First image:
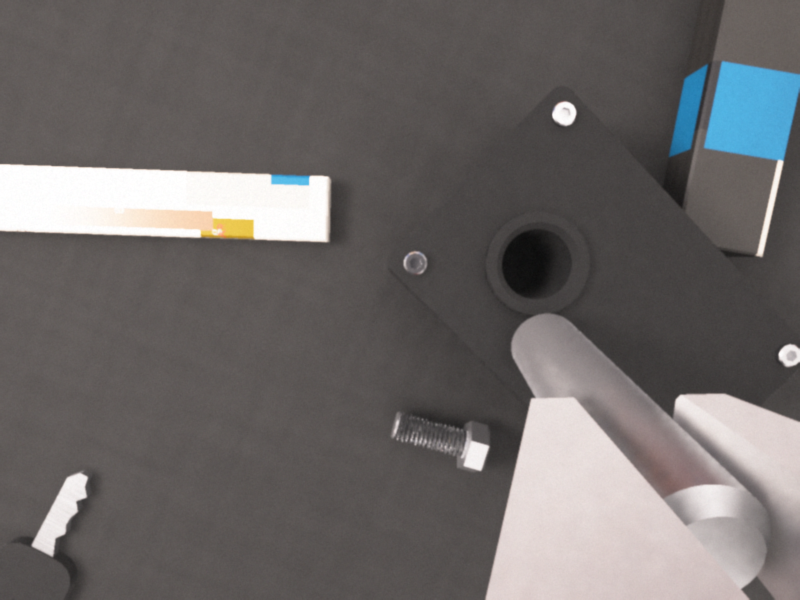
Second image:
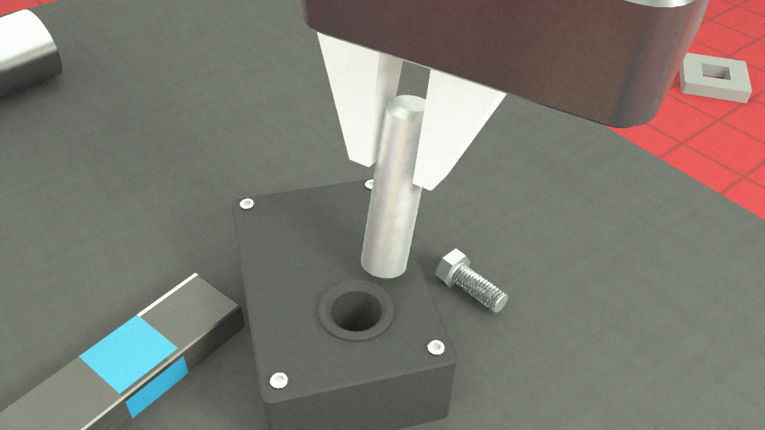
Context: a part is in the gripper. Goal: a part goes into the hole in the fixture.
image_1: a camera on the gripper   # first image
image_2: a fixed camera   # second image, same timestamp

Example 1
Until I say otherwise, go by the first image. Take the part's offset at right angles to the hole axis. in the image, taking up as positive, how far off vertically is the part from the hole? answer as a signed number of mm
-16.2 mm

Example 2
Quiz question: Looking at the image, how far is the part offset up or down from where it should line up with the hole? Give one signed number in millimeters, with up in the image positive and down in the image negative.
-16.2 mm

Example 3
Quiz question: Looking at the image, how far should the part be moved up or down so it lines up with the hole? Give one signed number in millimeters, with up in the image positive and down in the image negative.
+16.2 mm

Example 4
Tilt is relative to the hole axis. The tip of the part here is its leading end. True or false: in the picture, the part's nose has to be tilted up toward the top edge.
False

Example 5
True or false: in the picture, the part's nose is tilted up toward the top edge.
True

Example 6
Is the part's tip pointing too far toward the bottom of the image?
No

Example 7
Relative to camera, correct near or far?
Near

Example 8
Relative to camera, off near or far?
Far

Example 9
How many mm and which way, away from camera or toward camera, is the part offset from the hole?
5.4 mm away from the camera.
